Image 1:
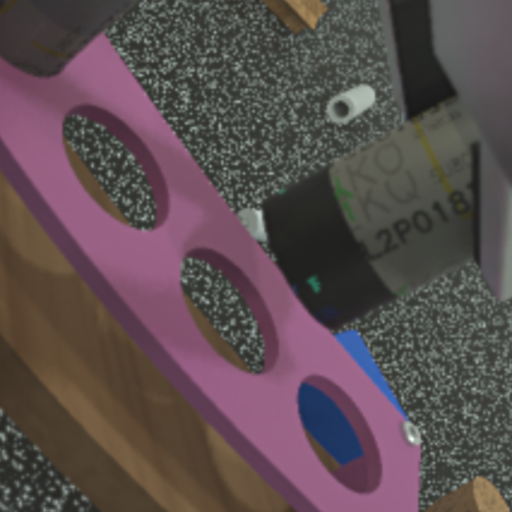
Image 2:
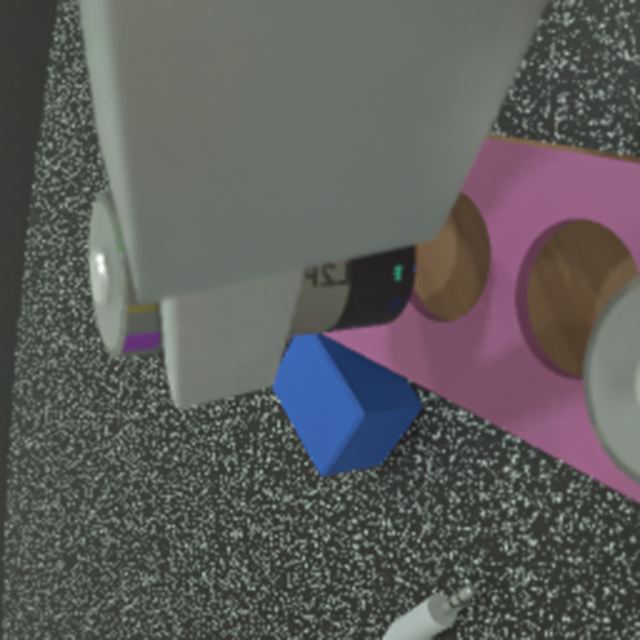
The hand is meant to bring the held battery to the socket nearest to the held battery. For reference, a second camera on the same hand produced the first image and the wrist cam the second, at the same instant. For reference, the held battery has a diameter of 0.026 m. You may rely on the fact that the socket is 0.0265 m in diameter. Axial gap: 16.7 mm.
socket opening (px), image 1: (231, 309)
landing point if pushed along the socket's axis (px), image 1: (231, 309)
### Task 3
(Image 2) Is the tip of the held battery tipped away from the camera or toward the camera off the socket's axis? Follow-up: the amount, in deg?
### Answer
7° toward
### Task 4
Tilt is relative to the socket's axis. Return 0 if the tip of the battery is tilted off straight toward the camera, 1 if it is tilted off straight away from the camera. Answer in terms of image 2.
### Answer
0
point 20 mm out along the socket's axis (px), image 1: (315, 254)
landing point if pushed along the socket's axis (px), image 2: (440, 255)
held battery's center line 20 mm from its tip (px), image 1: (401, 211)
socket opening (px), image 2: (440, 254)
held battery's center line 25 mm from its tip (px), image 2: (250, 263)
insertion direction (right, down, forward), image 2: [0.90, -0.03, 0.44]
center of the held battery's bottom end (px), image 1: (300, 264)
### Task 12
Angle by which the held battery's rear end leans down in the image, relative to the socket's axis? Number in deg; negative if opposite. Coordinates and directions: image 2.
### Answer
+4
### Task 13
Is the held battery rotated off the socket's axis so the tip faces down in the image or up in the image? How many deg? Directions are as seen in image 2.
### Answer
4° up
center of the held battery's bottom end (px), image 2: (376, 253)
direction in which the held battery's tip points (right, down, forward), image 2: [0.95, -0.09, 0.31]
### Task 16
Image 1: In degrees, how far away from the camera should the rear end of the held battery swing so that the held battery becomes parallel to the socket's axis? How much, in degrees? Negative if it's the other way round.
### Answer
-7
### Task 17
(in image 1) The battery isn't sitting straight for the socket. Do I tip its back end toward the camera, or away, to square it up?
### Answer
Toward
